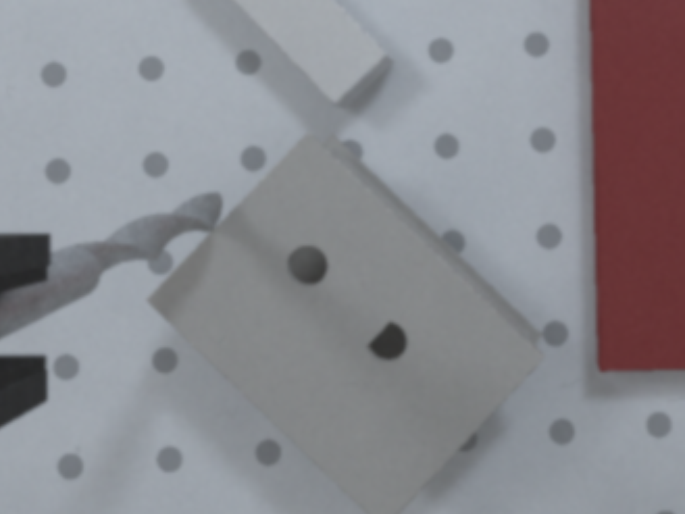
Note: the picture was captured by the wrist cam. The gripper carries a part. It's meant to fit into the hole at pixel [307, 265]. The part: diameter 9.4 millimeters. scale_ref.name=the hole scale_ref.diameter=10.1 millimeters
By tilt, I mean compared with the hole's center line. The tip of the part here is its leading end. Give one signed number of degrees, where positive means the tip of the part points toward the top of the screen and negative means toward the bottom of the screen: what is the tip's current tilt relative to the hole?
7

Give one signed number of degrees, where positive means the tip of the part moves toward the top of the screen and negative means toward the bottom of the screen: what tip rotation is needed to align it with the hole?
-7

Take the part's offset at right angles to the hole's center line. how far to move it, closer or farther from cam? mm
closer, 17 mm

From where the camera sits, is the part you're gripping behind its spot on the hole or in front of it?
Behind

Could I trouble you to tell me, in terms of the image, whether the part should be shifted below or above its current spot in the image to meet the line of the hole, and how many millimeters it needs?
Below, 20 mm

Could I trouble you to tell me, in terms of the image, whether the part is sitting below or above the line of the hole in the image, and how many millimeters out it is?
Above, 20 mm

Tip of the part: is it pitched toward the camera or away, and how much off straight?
Toward, 6°

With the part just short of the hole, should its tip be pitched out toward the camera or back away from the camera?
Back away from the camera

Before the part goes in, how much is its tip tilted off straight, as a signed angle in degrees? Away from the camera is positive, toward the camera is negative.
-6°
